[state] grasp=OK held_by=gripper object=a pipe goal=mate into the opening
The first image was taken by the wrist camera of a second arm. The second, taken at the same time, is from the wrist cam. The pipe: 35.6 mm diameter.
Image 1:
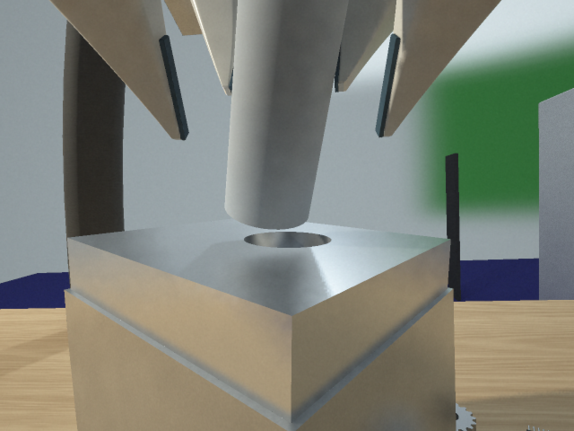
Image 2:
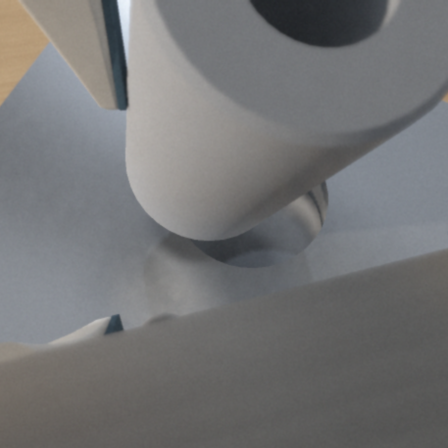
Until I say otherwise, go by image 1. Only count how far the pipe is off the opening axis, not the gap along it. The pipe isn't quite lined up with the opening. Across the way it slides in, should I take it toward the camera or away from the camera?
toward
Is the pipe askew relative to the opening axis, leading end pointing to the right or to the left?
Left
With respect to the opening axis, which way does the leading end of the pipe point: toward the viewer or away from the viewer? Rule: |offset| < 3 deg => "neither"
Away
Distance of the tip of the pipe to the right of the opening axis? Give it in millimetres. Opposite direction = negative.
-8.6
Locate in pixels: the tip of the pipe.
(267, 209)
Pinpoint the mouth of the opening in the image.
(287, 238)
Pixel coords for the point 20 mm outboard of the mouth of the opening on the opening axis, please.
(288, 190)
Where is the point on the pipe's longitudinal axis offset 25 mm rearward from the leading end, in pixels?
(274, 151)
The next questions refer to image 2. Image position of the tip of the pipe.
(207, 161)
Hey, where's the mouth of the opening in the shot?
(252, 196)
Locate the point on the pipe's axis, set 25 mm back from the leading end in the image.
(225, 130)
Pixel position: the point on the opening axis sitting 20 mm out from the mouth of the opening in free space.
(251, 153)
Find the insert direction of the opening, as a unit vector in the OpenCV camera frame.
[-0.02, 0.36, 0.93]
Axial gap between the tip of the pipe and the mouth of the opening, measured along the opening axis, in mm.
11.7 mm
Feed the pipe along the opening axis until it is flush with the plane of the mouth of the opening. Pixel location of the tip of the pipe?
(211, 185)
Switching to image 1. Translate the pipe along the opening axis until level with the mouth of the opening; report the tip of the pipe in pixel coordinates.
(267, 236)
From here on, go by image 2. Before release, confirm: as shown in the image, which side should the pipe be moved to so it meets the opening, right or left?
Right
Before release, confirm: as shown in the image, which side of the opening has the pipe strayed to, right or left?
Left
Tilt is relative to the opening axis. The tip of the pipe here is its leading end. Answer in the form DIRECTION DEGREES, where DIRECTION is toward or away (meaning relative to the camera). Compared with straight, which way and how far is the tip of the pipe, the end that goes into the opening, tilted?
away 18
